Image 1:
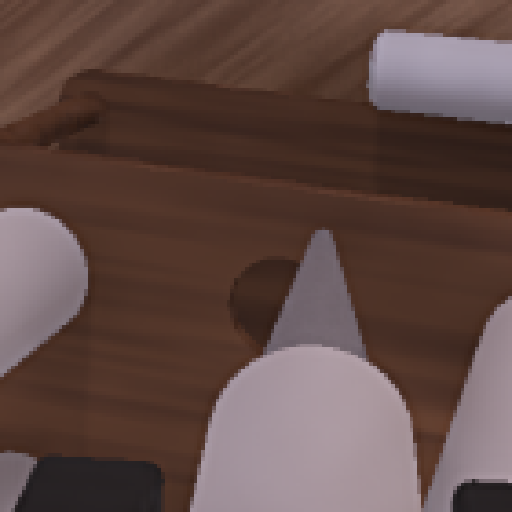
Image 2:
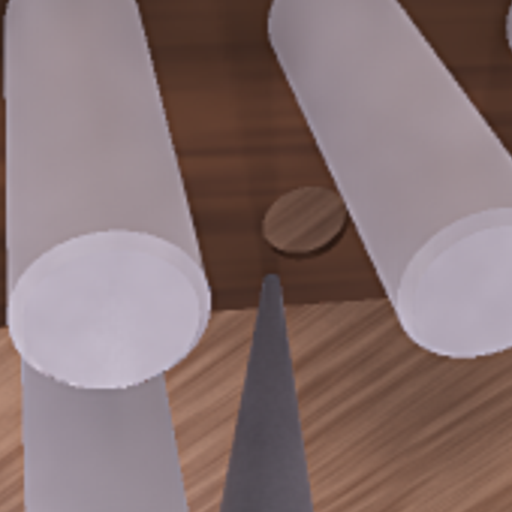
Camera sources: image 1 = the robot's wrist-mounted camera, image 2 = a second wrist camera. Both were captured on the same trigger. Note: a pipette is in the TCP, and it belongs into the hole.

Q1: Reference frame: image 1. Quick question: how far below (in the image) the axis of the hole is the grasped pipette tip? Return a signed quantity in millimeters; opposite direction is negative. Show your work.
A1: Leading end at (322, 239), hole at (280, 309)
Gap along the axis ≈ 0.4 mm
Pushed straight in, it lands at (323, 238)
Its miss has a component of 73.9 px toward the top of the picture
Scale that way ≈ 8.66 px/mm
Offset = 73.9 / 8.66 = 8.5 mm
Answer: -8.5
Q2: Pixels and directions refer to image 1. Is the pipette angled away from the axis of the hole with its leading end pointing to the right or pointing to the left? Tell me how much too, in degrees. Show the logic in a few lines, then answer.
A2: Leading end at (322, 239)
50 mm back along its center line: (310, 449)
If it were straight, that would be at (165, 425)
The difference has a component of 140.3 px to the right
At about 13.05 px/mm, that's 140.3 / 13.05 = 10.8 mm
Its back end leans asin(10.8 / 50) = 12° that way, so its leading end points to the left
Answer: Left, 12°
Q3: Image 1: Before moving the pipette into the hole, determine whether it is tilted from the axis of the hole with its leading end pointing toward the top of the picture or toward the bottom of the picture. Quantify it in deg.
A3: Up, 1°
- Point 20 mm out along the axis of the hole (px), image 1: (226, 375)
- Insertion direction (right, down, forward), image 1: [0.23, -0.16, 0.96]
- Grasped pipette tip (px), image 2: (271, 280)
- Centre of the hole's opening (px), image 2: (306, 224)
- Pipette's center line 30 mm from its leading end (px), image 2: (268, 437)
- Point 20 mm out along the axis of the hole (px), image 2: (344, 318)
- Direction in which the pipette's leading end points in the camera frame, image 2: [0.01, -0.53, 0.85]
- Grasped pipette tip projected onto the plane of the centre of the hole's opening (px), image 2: (271, 278)
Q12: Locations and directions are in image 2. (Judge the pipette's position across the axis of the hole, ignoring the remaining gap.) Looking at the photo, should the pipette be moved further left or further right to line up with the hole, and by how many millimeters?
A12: Further right, 7.1 mm
